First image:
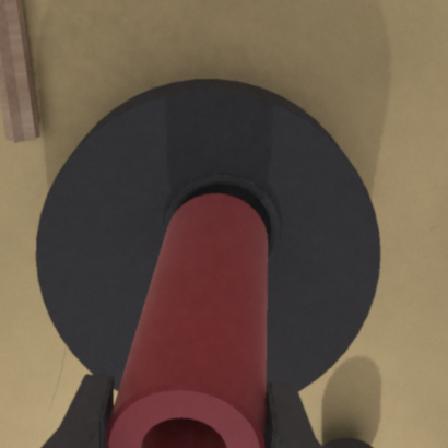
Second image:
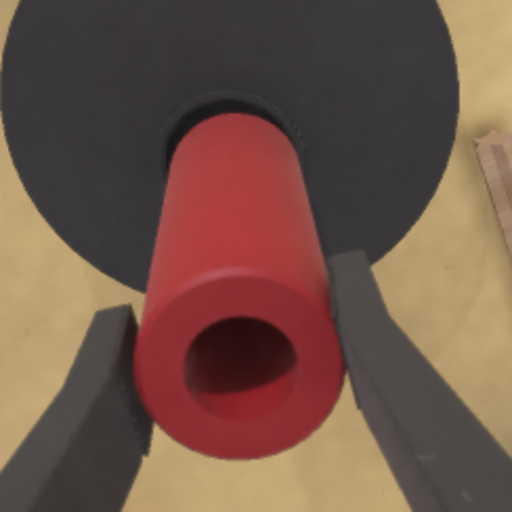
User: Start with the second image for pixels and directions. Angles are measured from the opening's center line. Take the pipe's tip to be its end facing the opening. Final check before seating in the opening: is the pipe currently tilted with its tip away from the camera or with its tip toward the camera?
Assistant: It is tilted with its tip 7° away from the camera.
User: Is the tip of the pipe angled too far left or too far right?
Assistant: Too far left
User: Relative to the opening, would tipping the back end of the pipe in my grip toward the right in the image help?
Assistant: No
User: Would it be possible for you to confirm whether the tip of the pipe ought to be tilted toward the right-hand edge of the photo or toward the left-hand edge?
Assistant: It ought to be tilted toward the right-hand edge.
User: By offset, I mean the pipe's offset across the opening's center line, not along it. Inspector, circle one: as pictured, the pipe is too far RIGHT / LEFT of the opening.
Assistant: Right
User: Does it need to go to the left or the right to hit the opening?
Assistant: left
